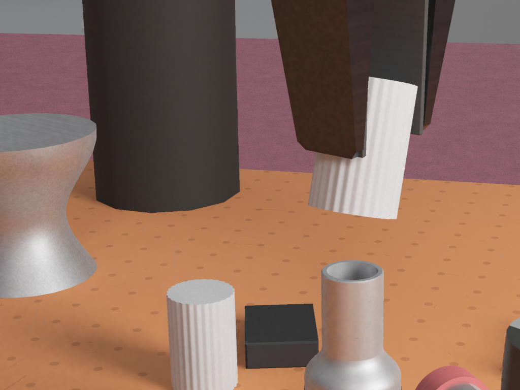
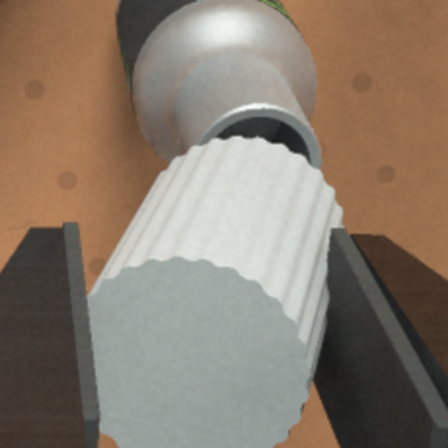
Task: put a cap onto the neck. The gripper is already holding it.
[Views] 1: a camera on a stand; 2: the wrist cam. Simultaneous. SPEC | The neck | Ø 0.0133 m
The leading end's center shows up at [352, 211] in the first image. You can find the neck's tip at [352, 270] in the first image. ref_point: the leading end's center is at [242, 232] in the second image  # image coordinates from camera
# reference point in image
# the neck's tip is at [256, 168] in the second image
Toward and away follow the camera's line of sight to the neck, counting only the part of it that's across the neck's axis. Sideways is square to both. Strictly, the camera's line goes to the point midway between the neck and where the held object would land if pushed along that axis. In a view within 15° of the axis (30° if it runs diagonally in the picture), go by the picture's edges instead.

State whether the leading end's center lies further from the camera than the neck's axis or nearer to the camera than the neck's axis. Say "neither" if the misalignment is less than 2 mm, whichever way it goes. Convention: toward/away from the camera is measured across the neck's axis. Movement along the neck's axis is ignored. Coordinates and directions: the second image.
neither
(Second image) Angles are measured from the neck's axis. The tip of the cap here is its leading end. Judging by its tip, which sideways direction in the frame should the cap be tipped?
Left
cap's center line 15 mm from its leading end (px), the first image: [362, 141]
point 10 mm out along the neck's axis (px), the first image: [352, 226]
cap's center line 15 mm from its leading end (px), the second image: [215, 298]
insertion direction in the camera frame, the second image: [0.01, -0.45, 0.89]
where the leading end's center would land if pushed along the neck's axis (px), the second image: [225, 185]
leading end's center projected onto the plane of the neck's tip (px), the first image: [352, 264]
